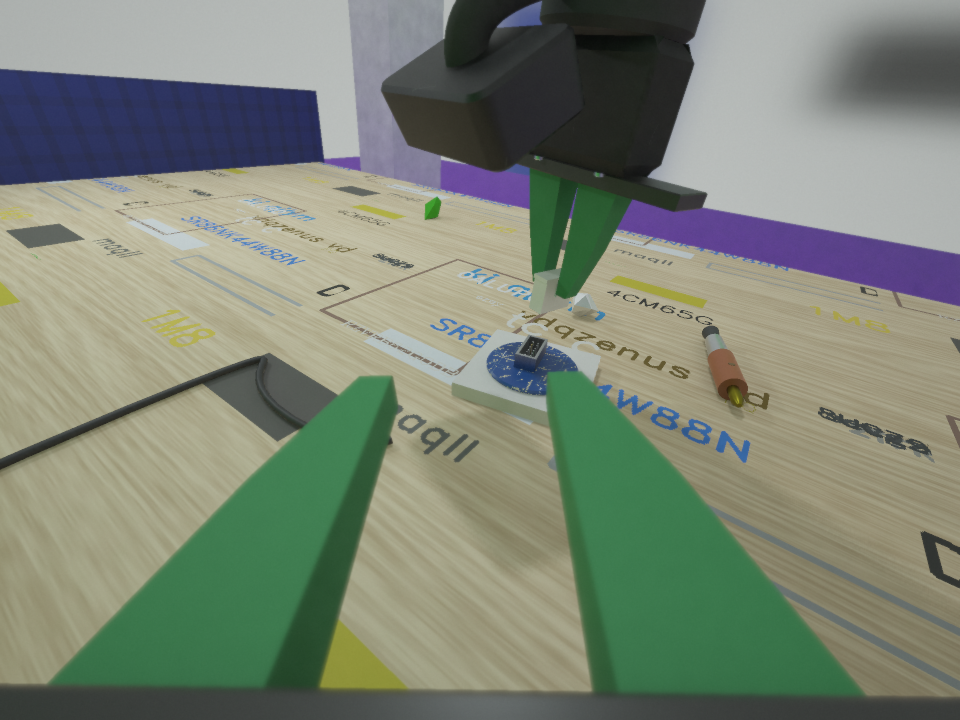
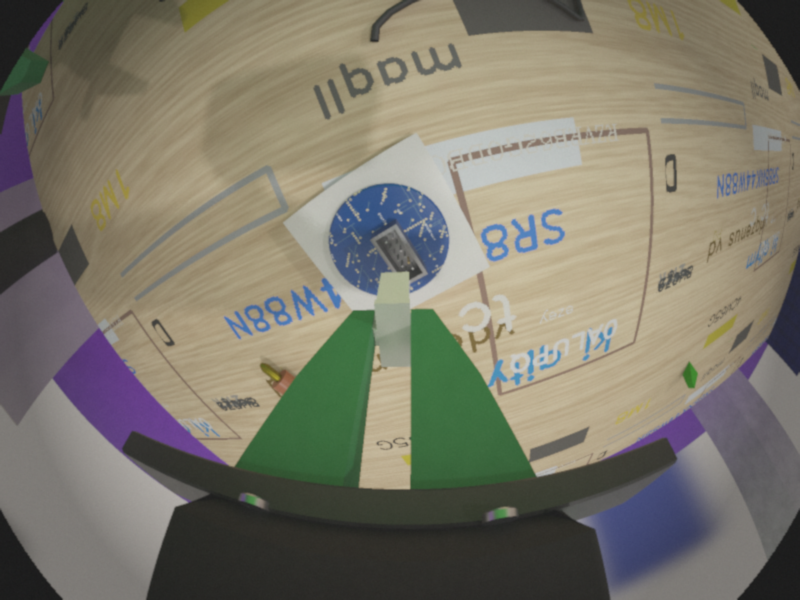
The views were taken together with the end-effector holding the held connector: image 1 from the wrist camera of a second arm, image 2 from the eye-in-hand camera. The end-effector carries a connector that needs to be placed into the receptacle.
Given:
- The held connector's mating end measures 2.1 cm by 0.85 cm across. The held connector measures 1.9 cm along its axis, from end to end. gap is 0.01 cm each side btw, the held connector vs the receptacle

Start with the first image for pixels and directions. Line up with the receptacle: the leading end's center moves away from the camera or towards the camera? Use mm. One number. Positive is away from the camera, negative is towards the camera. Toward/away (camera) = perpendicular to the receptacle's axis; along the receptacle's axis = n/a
-3.6
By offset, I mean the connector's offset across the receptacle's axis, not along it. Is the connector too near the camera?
No
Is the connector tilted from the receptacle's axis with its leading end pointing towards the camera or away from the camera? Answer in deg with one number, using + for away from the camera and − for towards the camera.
1
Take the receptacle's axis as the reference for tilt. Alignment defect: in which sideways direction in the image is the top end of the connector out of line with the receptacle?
Right
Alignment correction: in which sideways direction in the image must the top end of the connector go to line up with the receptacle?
Left
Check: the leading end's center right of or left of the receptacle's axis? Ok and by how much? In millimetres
Right, 5.1 mm
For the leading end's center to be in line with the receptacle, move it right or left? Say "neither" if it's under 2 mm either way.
Left
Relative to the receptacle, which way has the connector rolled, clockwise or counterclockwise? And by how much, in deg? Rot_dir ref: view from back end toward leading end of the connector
Clockwise, 29 degrees
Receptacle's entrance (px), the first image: (532, 346)
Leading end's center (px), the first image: (548, 307)
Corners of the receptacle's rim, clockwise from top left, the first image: (530, 336), (545, 339), (534, 357), (518, 353)
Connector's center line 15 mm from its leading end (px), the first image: (554, 280)
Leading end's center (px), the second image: (396, 300)
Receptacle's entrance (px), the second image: (399, 257)
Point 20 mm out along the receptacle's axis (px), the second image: (400, 280)
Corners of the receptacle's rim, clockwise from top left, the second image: (375, 241), (394, 229), (422, 272), (404, 283)
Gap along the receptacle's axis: 22.8 mm
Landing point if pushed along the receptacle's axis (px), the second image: (396, 271)
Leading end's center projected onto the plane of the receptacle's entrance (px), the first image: (541, 344)
